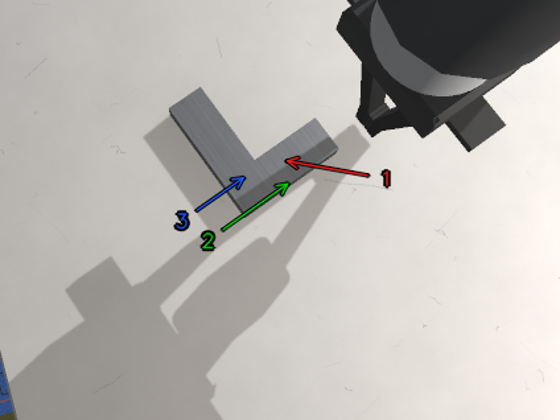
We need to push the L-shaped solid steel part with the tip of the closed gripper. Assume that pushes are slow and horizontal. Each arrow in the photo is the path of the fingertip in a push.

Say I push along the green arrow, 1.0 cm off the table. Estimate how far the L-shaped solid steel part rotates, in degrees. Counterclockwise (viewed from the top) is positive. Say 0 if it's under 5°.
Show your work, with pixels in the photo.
The push goes from (222, 229) to (287, 183).
In the photo, it goes mostly right.
The center of mass is at (249, 154).
The push's line passes below the center of mass.
Pushing right, below the center of mass, turns it counterclockwise.
Answer: 37
